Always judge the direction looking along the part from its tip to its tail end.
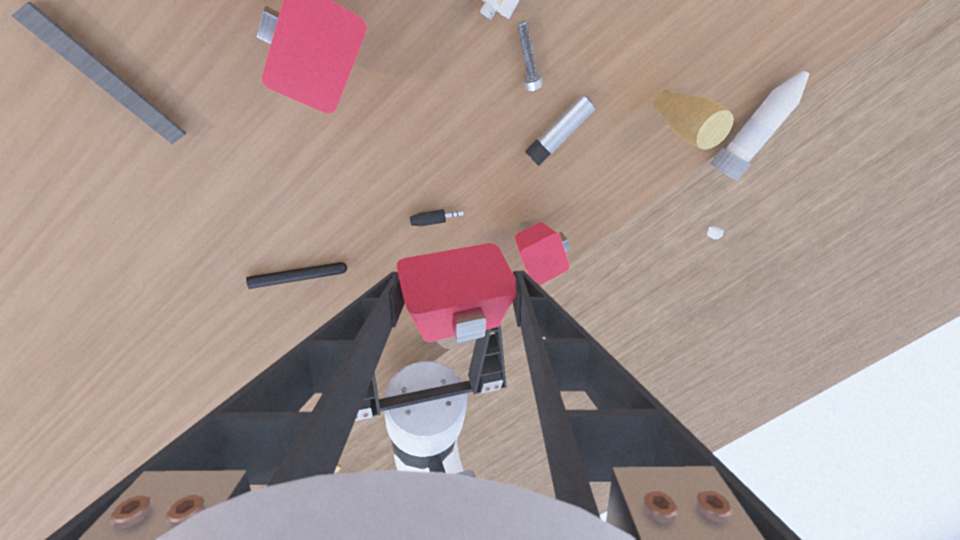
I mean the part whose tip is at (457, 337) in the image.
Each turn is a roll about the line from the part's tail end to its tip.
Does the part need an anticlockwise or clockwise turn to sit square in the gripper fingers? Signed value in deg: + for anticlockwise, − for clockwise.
17
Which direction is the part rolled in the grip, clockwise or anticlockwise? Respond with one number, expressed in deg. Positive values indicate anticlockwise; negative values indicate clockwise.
-17
